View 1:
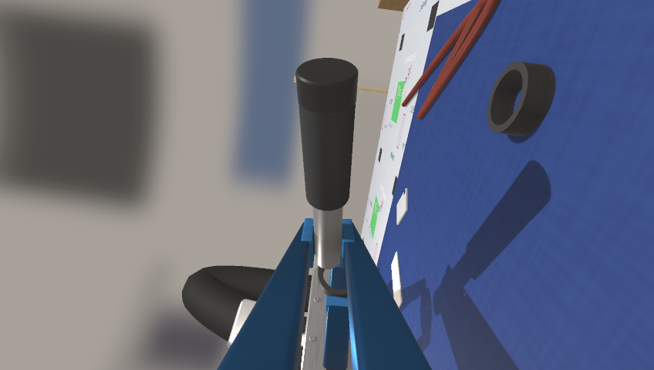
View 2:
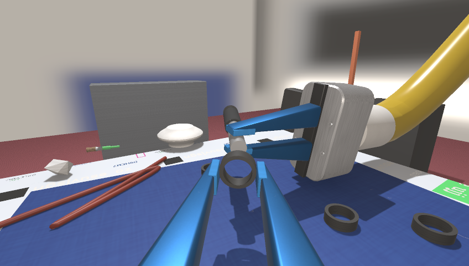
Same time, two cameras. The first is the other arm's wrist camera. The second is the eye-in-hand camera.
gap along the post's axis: 0.0173 m

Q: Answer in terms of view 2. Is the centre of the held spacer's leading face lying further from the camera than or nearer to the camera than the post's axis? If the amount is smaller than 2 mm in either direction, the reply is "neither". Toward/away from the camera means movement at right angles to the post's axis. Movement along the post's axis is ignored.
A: further

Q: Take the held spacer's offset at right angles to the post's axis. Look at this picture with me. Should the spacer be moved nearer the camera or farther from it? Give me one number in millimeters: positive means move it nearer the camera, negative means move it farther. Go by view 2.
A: +6.9 mm
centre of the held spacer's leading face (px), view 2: [238, 166]

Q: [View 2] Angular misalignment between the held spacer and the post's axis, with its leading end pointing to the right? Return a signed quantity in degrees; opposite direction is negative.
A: 8

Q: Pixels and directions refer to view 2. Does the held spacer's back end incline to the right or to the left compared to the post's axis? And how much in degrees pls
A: 8 degrees left
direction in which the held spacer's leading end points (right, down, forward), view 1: [0.00, -0.60, -0.80]
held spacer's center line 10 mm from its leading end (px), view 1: [339, 277]
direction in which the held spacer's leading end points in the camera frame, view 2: [0.07, -0.35, 0.94]
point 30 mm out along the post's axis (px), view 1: [328, 283]
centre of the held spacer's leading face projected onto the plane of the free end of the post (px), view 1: [341, 256]
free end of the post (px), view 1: [328, 258]
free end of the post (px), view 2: [238, 148]
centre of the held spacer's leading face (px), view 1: [340, 271]
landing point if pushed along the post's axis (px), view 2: [236, 156]
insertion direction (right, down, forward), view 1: [-0.01, -0.71, -0.70]
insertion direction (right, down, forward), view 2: [-0.08, -0.37, 0.93]
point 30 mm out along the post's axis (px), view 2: [242, 166]
